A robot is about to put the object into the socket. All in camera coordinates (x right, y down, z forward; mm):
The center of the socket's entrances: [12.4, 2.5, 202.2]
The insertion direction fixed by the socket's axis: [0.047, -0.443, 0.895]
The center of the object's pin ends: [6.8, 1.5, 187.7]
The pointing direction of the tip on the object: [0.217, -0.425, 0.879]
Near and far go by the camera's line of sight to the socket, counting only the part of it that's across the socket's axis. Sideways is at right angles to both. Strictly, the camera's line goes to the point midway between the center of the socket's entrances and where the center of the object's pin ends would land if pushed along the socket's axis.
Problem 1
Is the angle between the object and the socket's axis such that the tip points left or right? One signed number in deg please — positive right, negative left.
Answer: 10
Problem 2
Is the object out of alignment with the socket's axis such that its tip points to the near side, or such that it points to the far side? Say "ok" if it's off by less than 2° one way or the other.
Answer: ok
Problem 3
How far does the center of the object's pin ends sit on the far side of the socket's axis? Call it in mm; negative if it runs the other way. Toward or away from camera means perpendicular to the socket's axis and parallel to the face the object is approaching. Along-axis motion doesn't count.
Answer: -7
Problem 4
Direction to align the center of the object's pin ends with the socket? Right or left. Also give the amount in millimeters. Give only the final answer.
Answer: right, 5 mm
